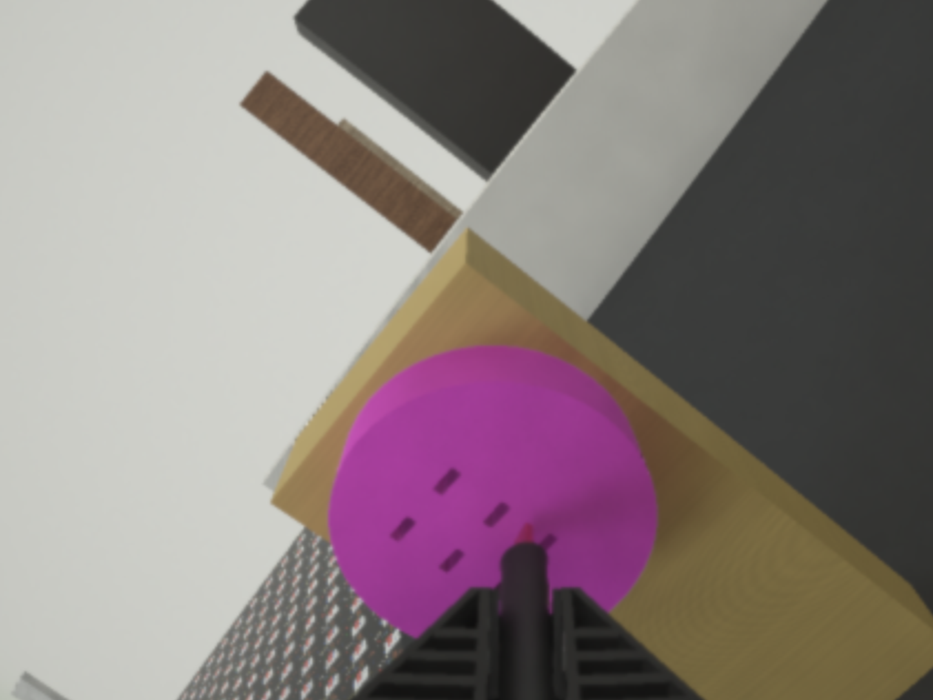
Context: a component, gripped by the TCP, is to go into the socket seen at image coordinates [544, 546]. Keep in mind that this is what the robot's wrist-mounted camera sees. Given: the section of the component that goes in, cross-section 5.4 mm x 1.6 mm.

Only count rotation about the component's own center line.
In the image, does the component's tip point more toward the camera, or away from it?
Away
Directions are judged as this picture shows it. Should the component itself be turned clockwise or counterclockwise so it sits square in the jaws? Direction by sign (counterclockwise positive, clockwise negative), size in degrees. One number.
25
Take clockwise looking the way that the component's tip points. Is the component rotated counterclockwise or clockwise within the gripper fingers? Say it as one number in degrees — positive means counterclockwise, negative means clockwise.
-25
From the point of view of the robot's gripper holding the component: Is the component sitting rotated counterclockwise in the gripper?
No
